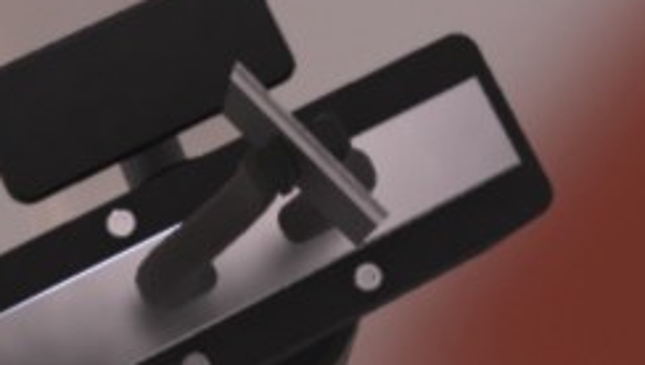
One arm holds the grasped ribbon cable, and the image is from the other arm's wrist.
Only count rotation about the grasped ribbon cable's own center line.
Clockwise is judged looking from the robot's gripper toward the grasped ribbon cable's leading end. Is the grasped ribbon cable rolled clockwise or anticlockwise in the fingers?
Clockwise
